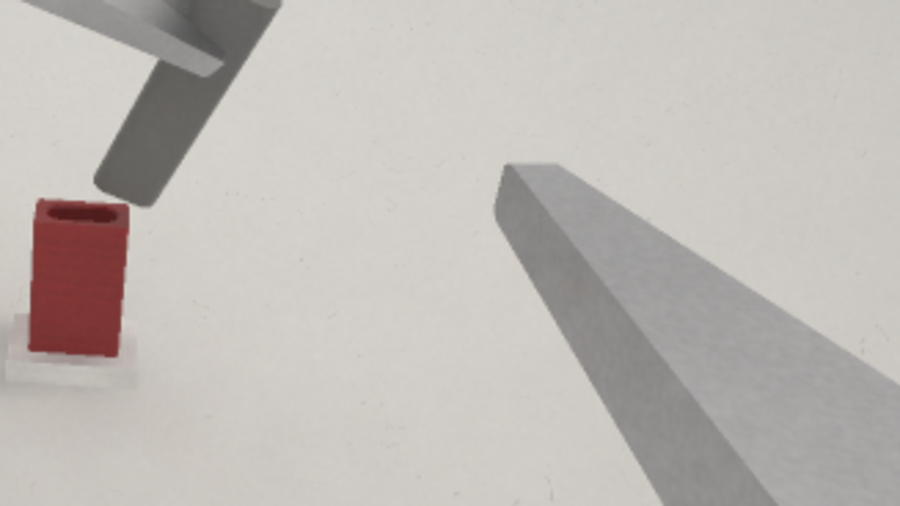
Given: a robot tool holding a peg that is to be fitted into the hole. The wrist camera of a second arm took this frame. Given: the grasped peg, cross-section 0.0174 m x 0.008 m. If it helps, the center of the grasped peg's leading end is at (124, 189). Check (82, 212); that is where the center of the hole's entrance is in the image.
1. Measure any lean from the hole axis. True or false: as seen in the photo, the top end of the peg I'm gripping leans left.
False
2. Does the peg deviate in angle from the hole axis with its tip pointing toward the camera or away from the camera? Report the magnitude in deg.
24 deg away
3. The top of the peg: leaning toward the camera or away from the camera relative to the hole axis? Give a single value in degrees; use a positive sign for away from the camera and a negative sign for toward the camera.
-24
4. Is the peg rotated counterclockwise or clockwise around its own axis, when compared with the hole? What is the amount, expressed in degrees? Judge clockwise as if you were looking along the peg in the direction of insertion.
4 deg clockwise
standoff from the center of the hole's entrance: 0.74 cm
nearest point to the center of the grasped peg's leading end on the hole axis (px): (83, 186)
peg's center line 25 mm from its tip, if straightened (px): (132, 95)
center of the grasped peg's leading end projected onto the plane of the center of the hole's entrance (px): (122, 215)
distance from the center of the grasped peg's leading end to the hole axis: 1.04 cm
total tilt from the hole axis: 30 deg
